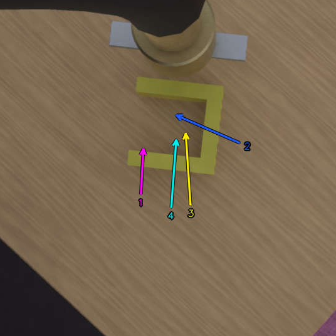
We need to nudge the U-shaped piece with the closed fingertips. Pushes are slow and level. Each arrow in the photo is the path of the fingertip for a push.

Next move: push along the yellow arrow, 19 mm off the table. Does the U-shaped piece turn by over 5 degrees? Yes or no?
No

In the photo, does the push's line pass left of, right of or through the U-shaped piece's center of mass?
Through it

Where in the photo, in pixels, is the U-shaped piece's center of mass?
(185, 127)

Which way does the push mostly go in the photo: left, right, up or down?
up

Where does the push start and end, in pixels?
From (190, 204) to (185, 133)
